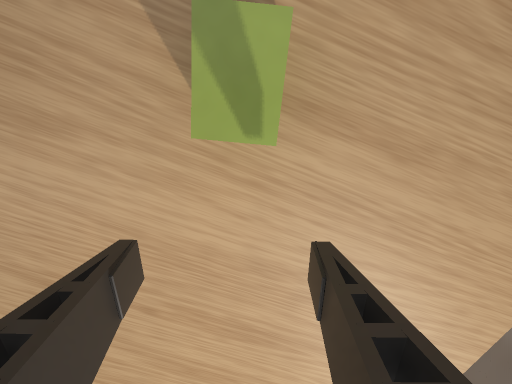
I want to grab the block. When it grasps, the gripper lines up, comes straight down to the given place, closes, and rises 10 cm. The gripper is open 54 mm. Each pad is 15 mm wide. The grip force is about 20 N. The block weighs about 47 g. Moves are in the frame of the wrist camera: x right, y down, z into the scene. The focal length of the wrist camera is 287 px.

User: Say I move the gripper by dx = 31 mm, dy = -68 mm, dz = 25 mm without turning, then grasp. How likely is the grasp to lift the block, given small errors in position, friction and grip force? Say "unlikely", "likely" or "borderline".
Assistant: unlikely

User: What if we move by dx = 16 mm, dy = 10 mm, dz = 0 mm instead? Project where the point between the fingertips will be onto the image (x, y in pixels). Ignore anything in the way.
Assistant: (275, 292)

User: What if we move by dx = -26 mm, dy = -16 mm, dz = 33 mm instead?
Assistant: (174, 206)

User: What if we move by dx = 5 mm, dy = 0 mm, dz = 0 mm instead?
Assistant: (242, 260)
